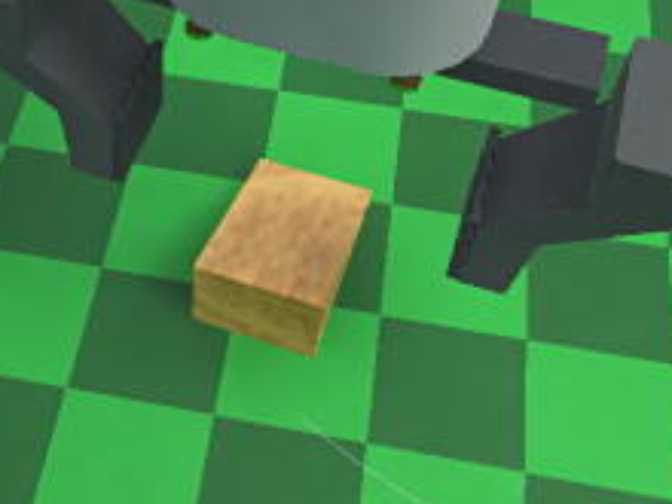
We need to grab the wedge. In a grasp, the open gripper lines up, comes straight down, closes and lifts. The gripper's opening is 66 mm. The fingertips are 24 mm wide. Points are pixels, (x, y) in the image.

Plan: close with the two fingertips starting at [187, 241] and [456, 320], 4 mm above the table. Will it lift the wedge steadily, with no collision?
Yes.
